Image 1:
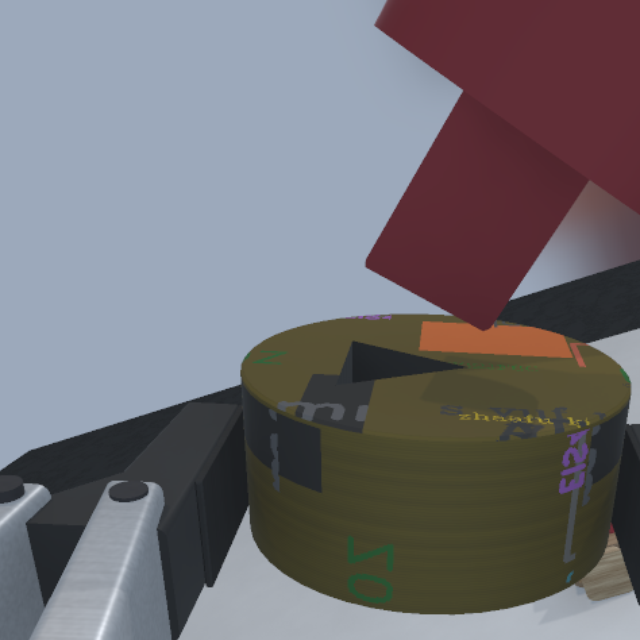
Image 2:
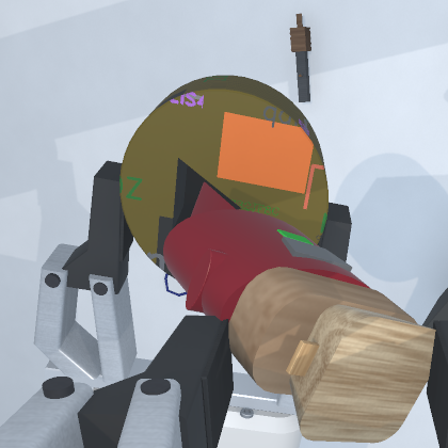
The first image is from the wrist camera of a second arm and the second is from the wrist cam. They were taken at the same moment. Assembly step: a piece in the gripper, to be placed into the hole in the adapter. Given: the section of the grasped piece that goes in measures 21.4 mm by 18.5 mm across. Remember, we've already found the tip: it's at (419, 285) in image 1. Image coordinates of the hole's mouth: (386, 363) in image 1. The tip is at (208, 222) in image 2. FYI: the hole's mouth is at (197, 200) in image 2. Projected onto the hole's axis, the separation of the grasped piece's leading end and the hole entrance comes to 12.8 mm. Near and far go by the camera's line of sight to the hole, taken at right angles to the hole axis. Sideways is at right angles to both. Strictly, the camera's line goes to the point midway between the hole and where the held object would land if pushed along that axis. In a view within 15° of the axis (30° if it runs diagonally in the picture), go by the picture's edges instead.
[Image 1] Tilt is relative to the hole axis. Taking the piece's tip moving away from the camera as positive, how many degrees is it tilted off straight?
2°
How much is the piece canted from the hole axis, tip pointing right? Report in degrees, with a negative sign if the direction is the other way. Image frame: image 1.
-29
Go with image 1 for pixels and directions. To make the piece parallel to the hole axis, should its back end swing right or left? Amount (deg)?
left, 29°
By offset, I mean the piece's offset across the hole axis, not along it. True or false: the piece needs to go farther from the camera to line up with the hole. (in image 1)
True
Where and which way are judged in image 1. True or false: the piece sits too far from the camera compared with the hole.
False
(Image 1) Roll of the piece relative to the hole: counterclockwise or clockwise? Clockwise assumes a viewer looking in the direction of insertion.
clockwise
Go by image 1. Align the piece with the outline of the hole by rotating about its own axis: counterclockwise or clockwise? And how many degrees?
counterclockwise, 16°
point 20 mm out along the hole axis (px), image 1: (388, 232)
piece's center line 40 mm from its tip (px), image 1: (578, 26)
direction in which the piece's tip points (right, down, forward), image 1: [-0.54, 0.75, 0.38]
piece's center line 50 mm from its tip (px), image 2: (295, 307)
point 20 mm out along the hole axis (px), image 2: (188, 223)
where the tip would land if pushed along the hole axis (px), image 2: (213, 208)
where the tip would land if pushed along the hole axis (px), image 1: (416, 367)
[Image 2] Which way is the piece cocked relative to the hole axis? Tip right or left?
left
